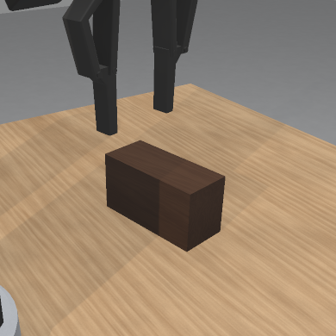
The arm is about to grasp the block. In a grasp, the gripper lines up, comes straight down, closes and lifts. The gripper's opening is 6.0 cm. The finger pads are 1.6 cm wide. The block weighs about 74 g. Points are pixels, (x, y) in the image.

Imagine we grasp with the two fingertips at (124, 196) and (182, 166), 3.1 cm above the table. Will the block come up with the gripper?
Yes.
